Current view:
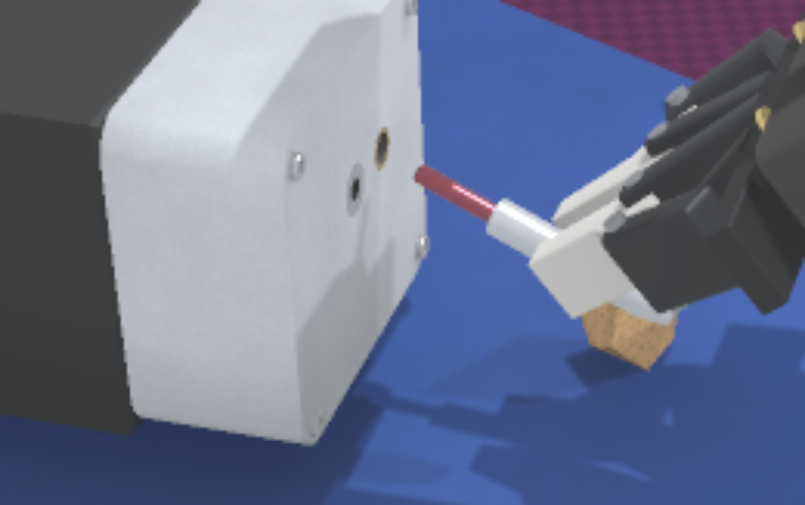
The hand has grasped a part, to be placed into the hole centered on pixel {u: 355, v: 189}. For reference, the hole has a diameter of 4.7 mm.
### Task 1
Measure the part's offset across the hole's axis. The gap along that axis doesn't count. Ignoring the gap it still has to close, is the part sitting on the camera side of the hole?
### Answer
No
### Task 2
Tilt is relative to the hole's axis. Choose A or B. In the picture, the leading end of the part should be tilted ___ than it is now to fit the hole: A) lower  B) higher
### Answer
A
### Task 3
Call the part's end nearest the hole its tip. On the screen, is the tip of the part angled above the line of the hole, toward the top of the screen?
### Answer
Yes
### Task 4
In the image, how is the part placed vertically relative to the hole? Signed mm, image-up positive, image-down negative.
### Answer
+5.2 mm
